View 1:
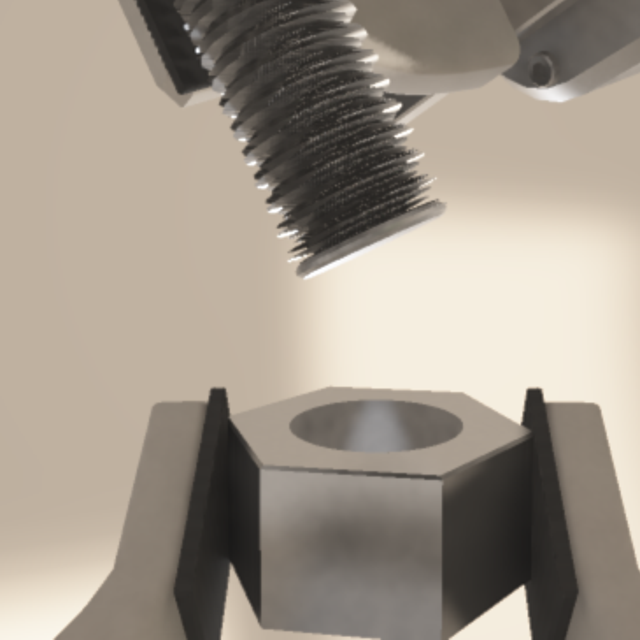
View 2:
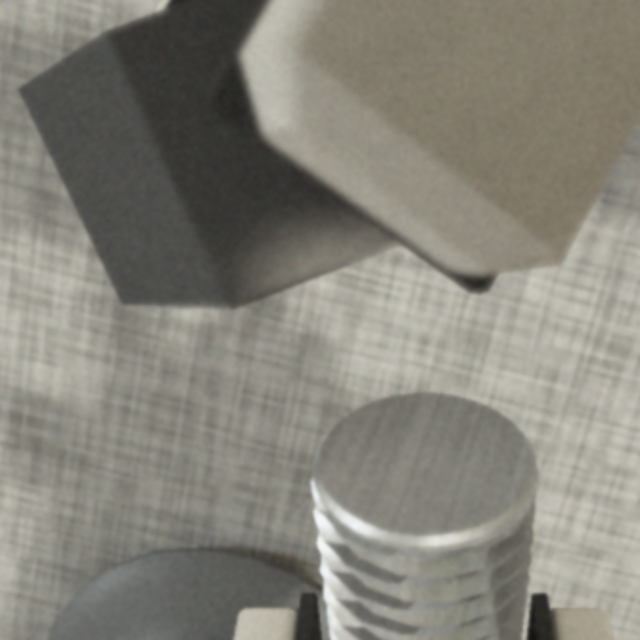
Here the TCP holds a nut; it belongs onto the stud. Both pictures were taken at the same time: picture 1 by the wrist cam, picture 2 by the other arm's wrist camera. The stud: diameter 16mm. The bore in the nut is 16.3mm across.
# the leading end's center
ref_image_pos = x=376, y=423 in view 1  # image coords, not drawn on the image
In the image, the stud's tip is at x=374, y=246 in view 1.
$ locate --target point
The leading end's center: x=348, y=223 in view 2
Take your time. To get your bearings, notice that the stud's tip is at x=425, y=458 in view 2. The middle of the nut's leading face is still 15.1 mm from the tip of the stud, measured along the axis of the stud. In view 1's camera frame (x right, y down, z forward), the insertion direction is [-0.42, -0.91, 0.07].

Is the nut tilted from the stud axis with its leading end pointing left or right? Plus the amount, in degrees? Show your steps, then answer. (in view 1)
Leading end at x=376, y=423
10 mm back along its center line: x=376, y=527
If it were straight, that would be at x=421, y=522
The difference has a component of 44.0 px left
At about 10.73 px/mm, that's 44.0 / 10.73 = 4.1 mm
Its tail end leans asin(4.1 / 10) = 24° that way, so its leading end points right
So: 24° right
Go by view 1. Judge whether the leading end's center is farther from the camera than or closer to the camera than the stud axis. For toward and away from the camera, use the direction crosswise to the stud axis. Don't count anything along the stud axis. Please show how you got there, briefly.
View 1: leading end at x=376, y=423, stud at x=374, y=246
View 2: leading end at x=348, y=223, stud at x=425, y=458
Let g be the gap along the axis, d the offset away from view 1's camera, and s the offset to the right in view 1
s ≈ -6.7 mm
In view 1 it looks 15.1 mm out along the axis: 1.0 g + 0.03 d = 15.1
In view 2 it looks -4.8 mm across the axis (right is positive): -0.87 d + 0.5 s = -4.8
Solving: g = 15.0 mm, d = 1.7 mm
So: Farther
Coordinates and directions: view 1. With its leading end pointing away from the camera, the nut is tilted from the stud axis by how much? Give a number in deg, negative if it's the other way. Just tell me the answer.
-9
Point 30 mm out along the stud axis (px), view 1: x=511, y=545
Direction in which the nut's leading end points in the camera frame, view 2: [0.33, 0.87, 0.36]
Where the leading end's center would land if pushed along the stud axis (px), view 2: x=359, y=411
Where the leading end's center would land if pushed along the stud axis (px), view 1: x=310, y=276
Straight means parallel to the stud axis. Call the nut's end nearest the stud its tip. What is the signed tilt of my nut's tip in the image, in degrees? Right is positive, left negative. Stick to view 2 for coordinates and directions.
19°
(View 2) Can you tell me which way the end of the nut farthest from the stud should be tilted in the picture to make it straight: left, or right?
Right
